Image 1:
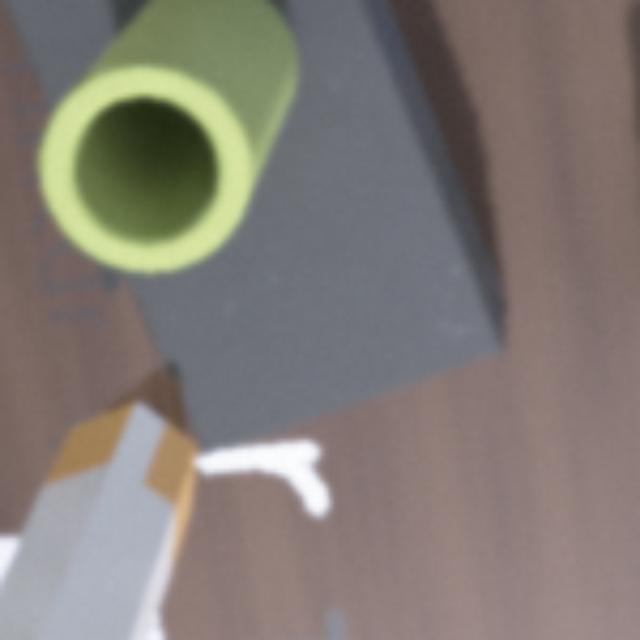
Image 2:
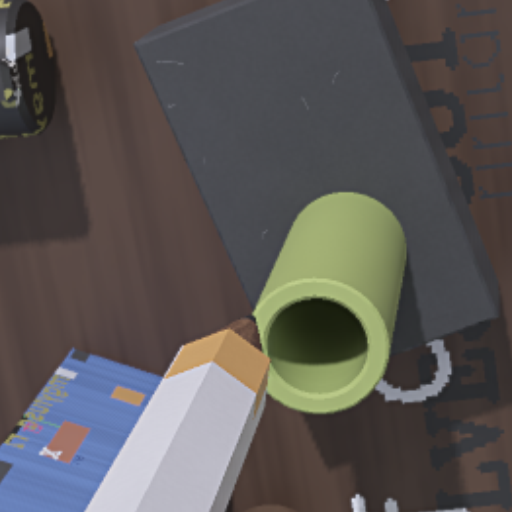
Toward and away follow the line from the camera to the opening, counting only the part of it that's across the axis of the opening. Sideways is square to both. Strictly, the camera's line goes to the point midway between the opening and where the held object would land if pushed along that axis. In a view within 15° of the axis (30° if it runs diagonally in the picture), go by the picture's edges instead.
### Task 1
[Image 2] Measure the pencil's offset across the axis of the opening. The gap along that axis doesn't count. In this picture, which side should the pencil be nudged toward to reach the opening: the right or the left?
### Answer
It should be nudged toward the right.
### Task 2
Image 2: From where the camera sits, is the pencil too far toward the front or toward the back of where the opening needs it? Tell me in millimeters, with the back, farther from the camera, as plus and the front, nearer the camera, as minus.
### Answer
-8.7 mm
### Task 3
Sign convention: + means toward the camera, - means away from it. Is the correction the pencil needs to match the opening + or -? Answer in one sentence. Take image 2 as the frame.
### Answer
The correction is -.
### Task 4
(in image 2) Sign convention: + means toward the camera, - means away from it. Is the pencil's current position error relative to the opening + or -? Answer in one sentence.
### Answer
The error is +.
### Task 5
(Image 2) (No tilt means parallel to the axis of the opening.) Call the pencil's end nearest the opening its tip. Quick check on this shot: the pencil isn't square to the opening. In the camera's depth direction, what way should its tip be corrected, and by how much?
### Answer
Toward the camera, 2°
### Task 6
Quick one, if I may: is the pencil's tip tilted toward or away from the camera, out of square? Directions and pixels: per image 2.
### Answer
Away
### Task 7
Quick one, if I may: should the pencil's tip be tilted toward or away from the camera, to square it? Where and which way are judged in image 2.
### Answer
Toward
